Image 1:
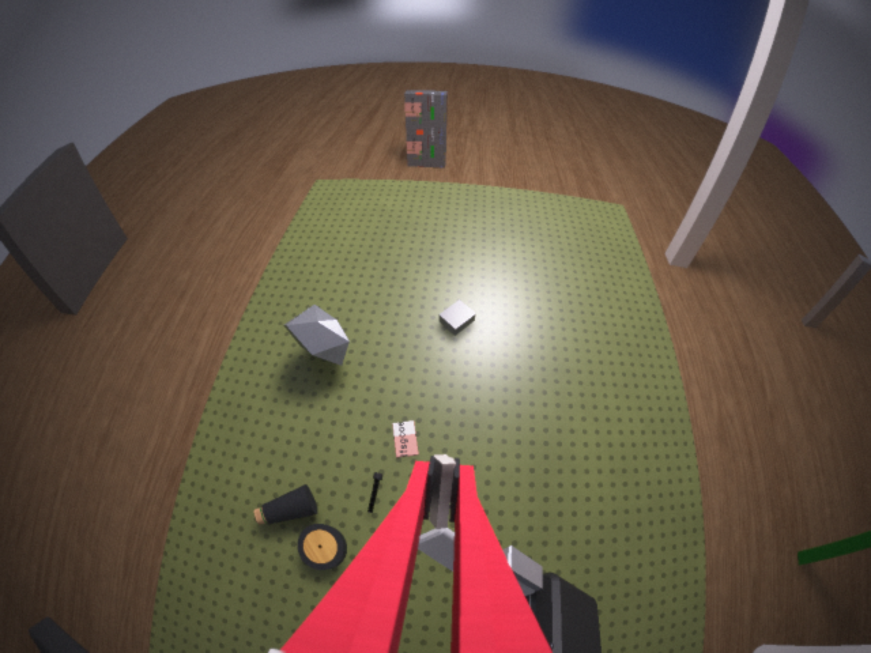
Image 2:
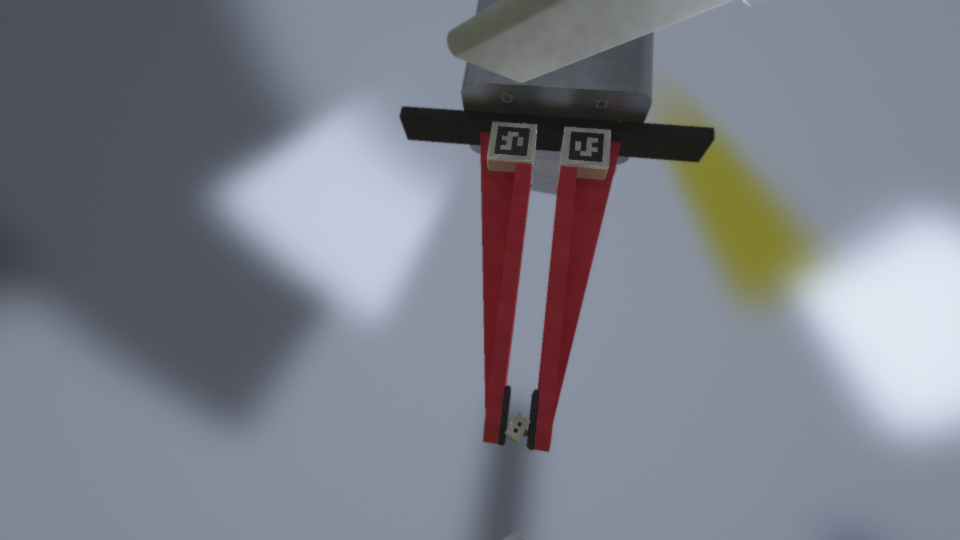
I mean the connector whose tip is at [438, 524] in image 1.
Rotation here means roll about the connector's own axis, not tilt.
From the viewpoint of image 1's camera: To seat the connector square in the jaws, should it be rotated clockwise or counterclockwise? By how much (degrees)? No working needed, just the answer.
26 deg clockwise

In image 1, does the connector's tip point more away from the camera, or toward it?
Away

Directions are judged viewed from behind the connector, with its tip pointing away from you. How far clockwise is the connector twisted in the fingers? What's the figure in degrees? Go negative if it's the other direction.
-26

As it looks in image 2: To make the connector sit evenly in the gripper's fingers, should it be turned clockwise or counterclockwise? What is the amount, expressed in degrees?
26 deg counterclockwise
